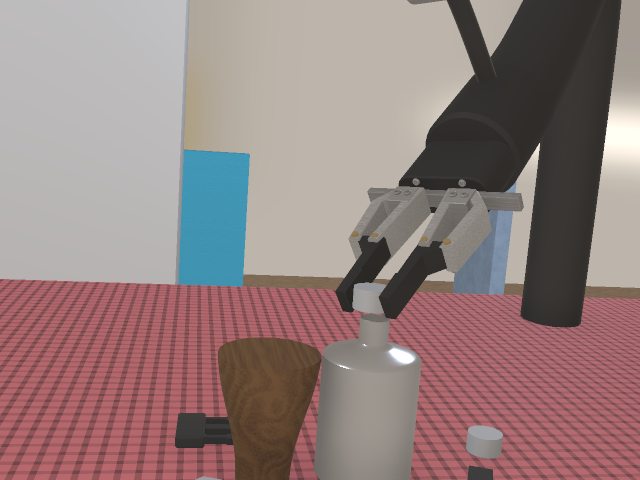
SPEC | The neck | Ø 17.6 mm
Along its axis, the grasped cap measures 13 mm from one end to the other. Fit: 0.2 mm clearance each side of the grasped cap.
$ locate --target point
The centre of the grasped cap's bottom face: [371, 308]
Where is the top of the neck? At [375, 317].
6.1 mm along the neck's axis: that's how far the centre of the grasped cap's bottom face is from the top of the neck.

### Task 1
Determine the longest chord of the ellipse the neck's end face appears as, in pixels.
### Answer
30 px

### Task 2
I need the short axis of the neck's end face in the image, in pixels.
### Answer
8 px

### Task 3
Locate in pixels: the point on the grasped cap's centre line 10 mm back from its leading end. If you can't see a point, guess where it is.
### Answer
[373, 292]

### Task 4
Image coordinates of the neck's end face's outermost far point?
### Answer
[375, 314]

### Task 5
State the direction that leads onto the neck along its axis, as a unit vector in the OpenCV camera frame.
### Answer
[-0.07, 0.98, 0.17]

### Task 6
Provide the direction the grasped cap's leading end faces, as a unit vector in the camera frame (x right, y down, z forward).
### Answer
[-0.06, 0.98, 0.16]

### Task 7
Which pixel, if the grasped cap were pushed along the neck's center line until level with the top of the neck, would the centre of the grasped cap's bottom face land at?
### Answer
[370, 318]

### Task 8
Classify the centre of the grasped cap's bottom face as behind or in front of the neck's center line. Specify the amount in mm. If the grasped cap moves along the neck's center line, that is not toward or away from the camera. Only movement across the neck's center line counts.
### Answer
Hard to tell from this view: probably between 7.0 mm in front and 3.0 mm behind. I'd look again from closer, or from another side.

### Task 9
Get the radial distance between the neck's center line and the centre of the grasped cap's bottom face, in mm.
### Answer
3.7 mm
